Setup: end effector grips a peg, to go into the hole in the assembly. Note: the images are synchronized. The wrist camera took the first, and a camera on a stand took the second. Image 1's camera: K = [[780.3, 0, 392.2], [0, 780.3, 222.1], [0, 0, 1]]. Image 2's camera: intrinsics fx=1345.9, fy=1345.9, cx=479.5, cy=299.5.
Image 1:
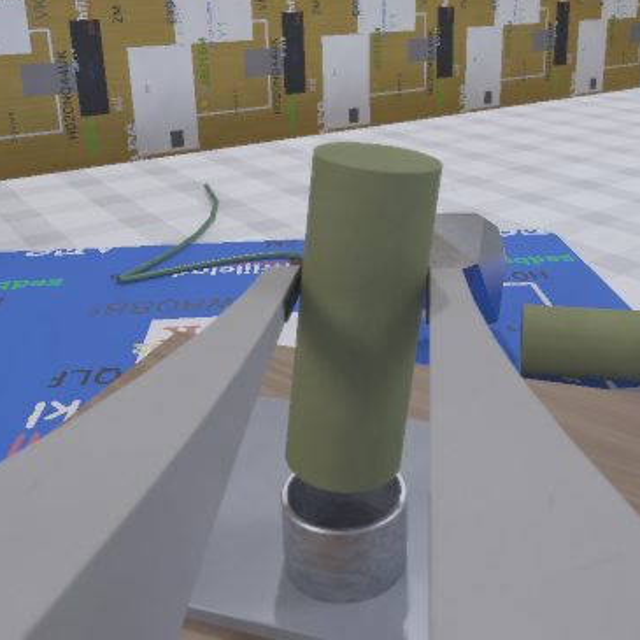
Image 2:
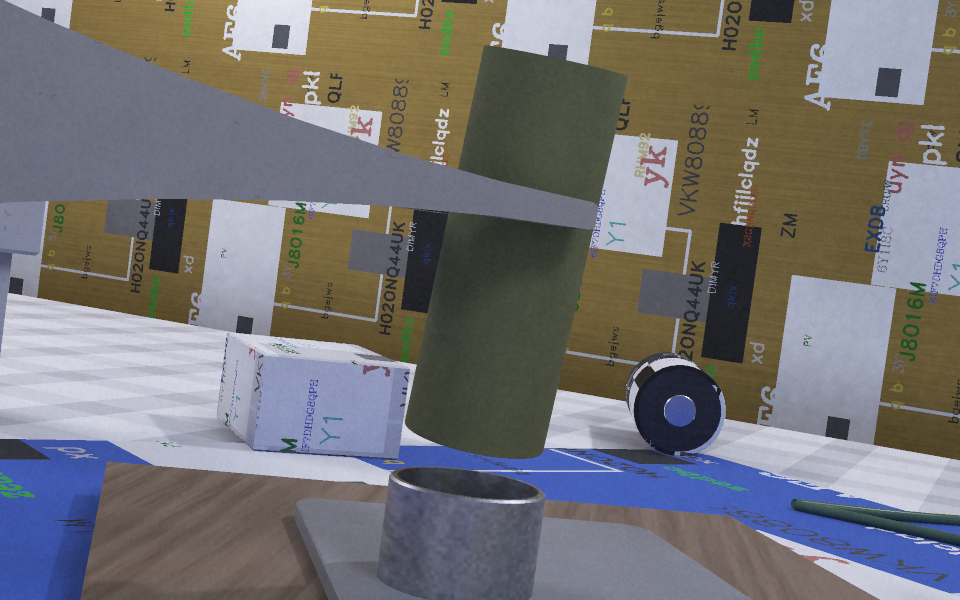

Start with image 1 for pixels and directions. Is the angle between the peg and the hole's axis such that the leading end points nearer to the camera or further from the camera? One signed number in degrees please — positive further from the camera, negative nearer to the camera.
-1
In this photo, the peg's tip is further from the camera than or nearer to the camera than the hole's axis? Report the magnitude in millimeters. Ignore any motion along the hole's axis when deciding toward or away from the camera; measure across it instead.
0.0 mm
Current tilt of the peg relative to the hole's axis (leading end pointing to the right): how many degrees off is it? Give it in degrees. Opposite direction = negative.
-7
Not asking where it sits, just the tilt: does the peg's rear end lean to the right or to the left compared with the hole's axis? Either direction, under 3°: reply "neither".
right
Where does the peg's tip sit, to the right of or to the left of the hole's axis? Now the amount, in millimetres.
left, 0.1 mm
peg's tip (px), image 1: (343, 456)
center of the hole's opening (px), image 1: (344, 489)
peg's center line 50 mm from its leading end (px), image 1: (370, 219)
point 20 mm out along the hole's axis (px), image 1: (342, 403)
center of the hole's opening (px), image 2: (467, 482)
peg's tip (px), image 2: (474, 435)
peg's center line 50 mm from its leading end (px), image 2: (539, 135)
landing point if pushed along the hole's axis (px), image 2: (467, 482)
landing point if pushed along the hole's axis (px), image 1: (344, 489)
